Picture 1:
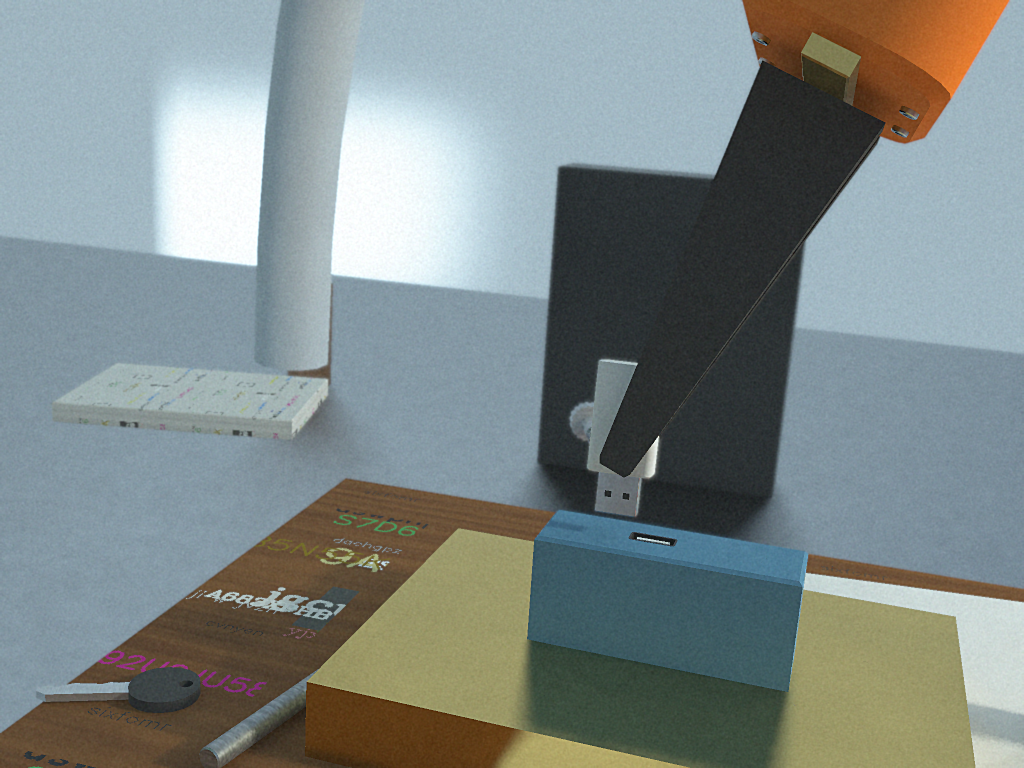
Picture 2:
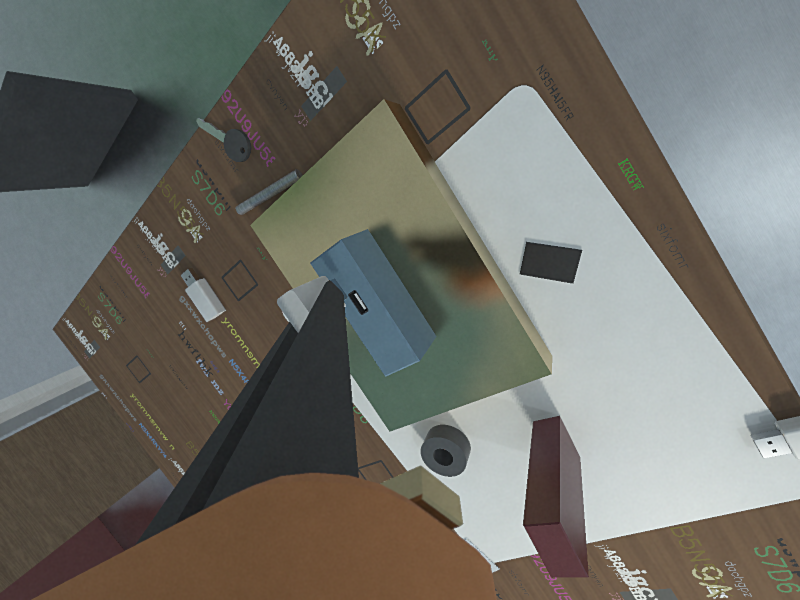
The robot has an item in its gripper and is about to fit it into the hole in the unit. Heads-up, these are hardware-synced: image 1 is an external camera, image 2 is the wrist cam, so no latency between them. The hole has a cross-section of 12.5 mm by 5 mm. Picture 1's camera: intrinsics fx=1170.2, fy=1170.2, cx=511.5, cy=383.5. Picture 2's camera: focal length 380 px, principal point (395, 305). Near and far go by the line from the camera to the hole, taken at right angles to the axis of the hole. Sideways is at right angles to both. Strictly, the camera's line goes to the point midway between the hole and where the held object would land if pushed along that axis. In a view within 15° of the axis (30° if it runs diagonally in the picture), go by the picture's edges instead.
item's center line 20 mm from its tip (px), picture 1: (623, 445)
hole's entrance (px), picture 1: (653, 539)
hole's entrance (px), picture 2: (358, 302)
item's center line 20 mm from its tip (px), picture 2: (321, 299)
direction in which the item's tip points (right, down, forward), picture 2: [0.25, -0.26, 0.93]
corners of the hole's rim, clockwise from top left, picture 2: (348, 294), (355, 290), (368, 310), (361, 314)
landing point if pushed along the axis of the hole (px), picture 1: (614, 534)
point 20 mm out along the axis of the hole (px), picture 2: (339, 316)
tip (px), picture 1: (616, 513)
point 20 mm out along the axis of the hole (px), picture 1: (659, 473)
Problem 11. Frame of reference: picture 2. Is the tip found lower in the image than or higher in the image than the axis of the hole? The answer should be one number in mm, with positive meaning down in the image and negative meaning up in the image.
-11.2
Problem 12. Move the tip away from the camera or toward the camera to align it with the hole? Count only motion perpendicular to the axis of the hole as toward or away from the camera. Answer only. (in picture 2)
toward
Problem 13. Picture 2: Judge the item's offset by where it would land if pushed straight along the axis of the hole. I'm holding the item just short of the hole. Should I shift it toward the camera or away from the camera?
I should shift it toward the camera.
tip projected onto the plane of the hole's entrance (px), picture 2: (344, 286)
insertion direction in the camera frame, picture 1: [-0.06, 0.96, 0.26]
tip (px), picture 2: (338, 289)
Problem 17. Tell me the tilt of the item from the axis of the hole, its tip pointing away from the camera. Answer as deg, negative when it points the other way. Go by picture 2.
9
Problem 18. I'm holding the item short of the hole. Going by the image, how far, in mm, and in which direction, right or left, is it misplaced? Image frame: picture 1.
11.3 mm, left
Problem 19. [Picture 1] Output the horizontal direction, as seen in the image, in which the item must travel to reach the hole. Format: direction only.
right
